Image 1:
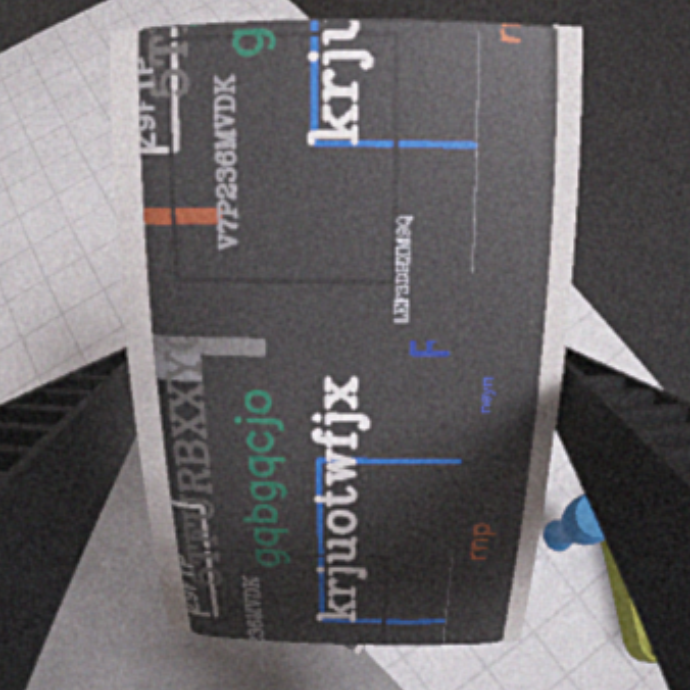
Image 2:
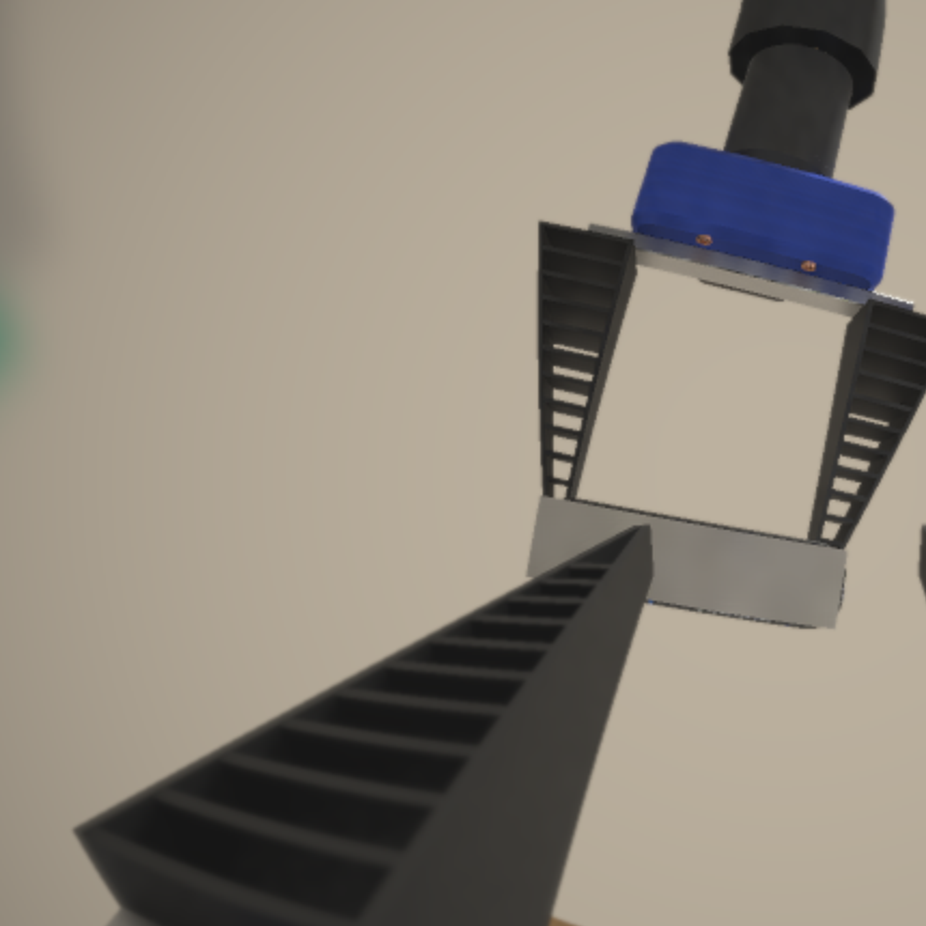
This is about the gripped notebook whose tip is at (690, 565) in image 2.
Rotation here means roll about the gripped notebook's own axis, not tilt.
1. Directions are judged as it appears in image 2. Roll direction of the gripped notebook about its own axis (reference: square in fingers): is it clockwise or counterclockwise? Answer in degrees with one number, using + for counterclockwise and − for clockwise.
2
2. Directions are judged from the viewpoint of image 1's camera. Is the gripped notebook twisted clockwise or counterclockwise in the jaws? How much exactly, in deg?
2° clockwise
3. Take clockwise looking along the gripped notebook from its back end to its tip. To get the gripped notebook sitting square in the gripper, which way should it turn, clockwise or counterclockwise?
Counterclockwise
